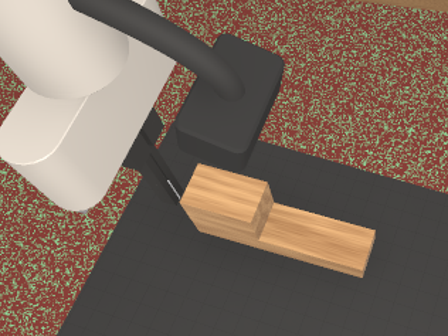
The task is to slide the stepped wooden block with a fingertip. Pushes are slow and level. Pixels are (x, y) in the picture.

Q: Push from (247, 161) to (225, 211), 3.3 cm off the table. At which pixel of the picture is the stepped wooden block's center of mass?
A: (262, 219)

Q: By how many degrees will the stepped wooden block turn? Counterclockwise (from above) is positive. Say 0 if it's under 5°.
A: 23
